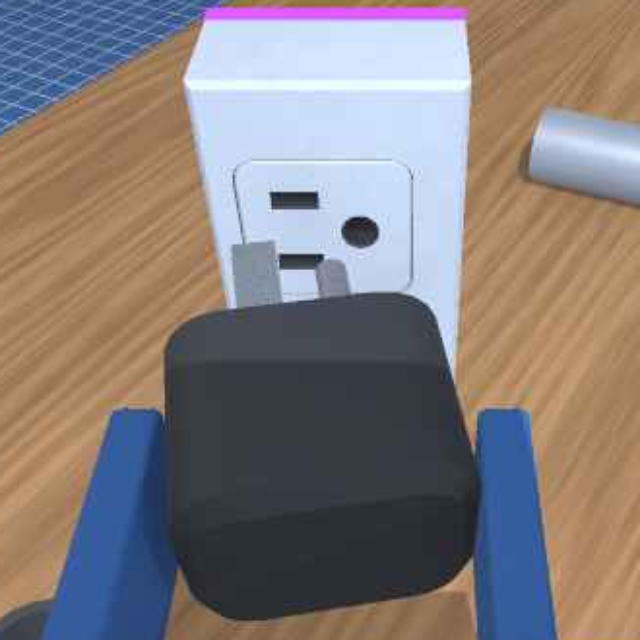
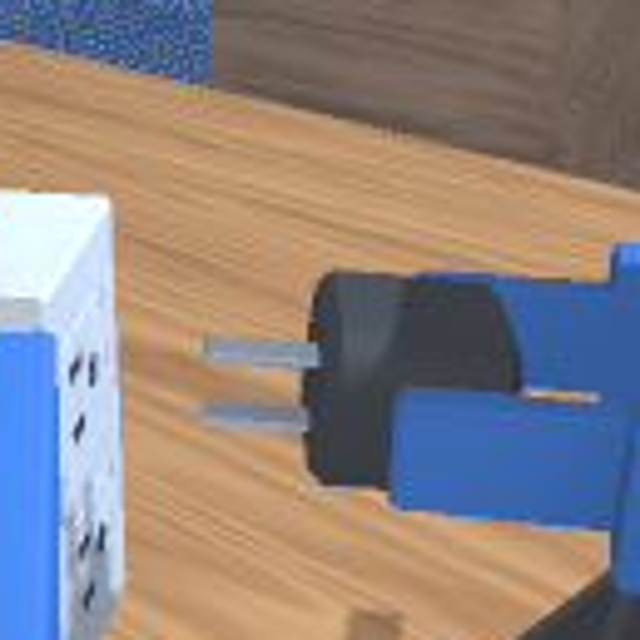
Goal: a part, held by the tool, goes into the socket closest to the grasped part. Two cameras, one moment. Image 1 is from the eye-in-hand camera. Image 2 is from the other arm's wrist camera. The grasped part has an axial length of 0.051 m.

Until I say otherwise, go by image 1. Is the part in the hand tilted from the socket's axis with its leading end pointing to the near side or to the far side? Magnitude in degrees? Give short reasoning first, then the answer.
If it were straight, the part would be seen about 38° from end-on
It's seen about 43° from end-on
Its rear end leans 43 - 38 = 5° to the far side, so its leading end points to the near side
Answer: near side, 5°
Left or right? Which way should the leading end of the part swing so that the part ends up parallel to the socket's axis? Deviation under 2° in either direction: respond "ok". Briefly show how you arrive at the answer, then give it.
Leading end at [292, 273]
50 mm back along its center line: [334, 558]
If it were straight, that would be at [253, 541]
The difference has a component of 82.9 px right
At about 8.58 px/mm, that's 82.9 / 8.58 = 9.7 mm
Its rear end leans asin(9.7 / 50) = 11° that way, so its leading end points left
Answer: right
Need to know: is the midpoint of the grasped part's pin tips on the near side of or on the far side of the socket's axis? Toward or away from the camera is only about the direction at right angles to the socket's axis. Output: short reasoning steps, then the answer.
Image 1: leading end at [292, 273], socket at [327, 232]
Image 2: leading end at [204, 363], socket at [85, 384]
Let g be the gap along the axis, d the offset away from image 1's camera, and s the offset to the right in image 1
s ≈ -4.8 mm
In image 1 it looks 6.7 mm out along the axis: 0.57 g + 0.82 d + 0.02 s = 6.7
In image 2 it looks 20.3 mm out along the axis: 0.97 g + 0.08 d + 0.23 s = 20.3
Solving: g = 22.7 mm, d = -7.5 mm
Answer: near side
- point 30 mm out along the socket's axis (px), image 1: [315, 345]
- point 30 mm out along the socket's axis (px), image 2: [248, 399]
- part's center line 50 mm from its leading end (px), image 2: [493, 389]
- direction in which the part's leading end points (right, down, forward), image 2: [-1.00, -0.09, 0.04]
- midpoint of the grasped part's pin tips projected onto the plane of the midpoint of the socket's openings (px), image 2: [78, 353]
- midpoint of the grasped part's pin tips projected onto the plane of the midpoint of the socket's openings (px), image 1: [303, 190]
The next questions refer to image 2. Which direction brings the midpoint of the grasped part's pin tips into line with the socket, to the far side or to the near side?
far side
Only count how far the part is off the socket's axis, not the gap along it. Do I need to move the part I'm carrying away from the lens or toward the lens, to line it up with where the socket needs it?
I need to move it away from the lens.
